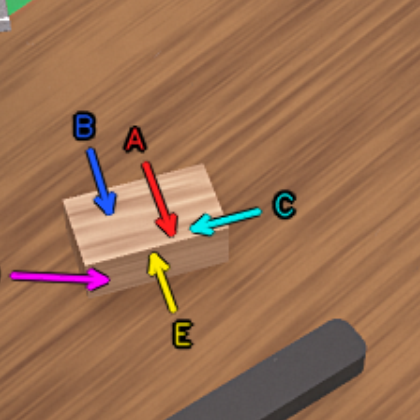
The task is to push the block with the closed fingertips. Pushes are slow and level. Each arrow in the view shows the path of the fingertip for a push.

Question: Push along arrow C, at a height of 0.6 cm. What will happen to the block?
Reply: It slides along with almost no turn.
